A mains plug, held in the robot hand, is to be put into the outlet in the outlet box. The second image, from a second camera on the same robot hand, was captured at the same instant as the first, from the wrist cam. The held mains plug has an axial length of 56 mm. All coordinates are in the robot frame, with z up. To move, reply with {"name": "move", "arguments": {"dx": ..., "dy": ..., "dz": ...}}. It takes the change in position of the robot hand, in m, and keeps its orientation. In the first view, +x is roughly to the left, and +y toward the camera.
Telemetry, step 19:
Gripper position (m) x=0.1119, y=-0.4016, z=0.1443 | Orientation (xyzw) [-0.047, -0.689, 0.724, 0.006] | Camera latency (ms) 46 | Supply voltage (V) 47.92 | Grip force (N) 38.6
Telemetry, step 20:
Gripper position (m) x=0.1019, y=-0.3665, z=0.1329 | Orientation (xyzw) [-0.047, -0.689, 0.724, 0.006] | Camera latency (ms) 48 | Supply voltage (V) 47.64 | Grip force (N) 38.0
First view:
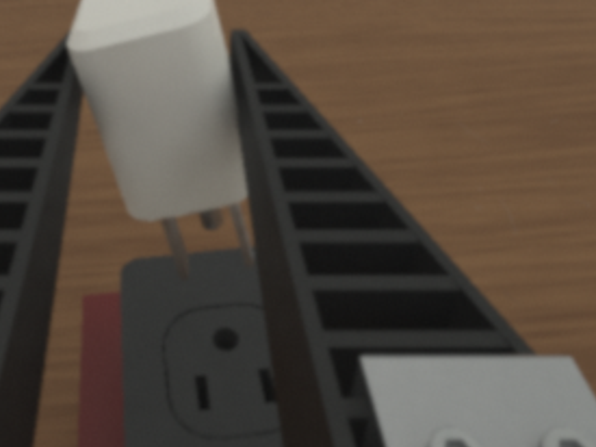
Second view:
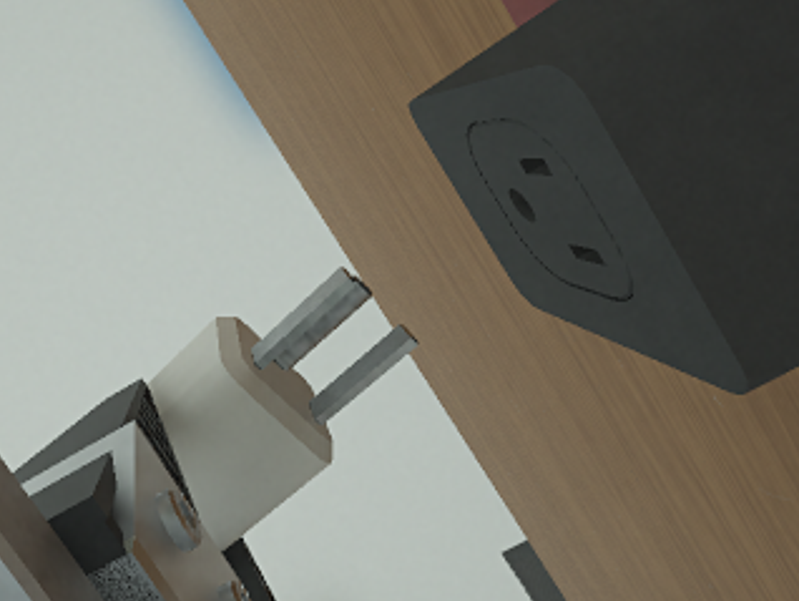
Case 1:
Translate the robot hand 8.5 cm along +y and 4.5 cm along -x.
{"name": "move", "arguments": {"dx": -0.0450, "dy": 0.0850, "dz": 0.0000}}
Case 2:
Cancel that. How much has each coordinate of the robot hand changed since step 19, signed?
x=-0.0100, y=0.0351, z=-0.0114
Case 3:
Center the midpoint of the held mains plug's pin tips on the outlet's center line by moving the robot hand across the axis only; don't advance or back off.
{"name": "move", "arguments": {"dx": -0.0009, "dy": 0.0112, "dz": 0.0000}}
